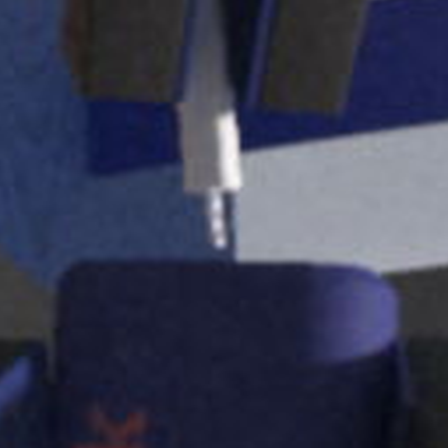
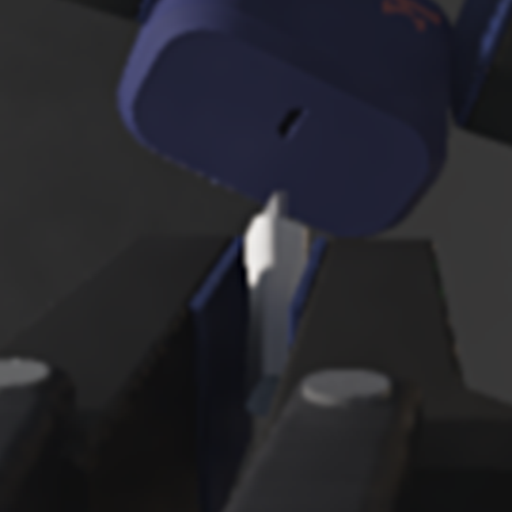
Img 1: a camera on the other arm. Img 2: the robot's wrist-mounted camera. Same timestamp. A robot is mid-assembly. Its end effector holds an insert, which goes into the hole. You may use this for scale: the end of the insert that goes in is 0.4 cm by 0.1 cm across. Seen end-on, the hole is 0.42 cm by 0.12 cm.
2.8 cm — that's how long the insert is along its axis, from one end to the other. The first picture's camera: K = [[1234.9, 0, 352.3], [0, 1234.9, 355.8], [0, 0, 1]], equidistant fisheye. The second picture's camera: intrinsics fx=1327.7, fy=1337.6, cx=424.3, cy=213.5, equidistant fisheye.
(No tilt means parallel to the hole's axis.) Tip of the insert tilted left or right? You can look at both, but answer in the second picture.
Left
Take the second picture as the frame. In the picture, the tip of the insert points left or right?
left
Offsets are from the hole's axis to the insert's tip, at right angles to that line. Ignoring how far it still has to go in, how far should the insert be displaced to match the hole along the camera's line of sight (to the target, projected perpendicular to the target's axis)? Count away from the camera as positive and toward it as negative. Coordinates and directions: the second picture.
-8.4 mm
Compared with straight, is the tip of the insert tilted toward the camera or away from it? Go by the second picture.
The tip is tilted 5° away from the camera.
